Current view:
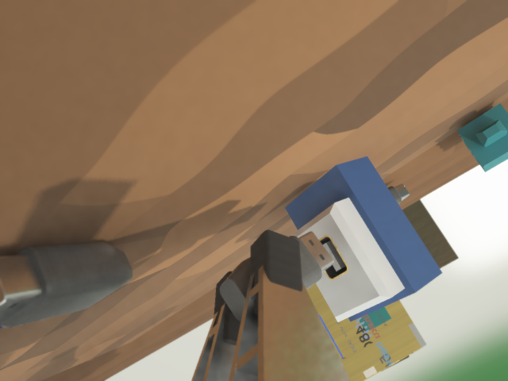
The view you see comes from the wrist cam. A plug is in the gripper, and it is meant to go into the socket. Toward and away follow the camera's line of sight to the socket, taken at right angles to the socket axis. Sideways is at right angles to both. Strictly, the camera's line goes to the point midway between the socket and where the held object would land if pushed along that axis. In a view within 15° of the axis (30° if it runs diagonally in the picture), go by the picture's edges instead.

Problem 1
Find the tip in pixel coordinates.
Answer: (316, 252)
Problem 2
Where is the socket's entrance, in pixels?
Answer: (329, 257)
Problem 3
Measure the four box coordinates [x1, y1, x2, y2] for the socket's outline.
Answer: [311, 235, 348, 279]
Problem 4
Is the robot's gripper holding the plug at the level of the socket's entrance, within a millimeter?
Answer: No
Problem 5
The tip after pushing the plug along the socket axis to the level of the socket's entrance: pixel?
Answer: (334, 243)
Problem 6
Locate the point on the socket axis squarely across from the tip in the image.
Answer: (311, 266)
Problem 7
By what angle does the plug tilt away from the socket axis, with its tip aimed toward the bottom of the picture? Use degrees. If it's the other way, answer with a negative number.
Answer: -4
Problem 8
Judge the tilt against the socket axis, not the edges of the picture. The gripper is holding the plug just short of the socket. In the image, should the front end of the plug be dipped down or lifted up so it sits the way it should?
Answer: down
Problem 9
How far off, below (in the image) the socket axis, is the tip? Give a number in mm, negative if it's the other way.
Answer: -3.0
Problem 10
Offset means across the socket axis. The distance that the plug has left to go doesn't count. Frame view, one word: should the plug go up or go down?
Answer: down
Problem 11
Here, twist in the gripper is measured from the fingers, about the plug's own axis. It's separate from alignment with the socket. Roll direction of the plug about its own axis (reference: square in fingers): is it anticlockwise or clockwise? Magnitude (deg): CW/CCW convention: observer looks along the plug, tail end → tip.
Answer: Clockwise, 2 deg
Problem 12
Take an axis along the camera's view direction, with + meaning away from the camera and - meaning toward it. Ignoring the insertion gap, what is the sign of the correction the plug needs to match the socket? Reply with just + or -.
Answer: +
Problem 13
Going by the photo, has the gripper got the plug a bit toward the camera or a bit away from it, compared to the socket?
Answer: A bit toward the camera, 4.0 mm.
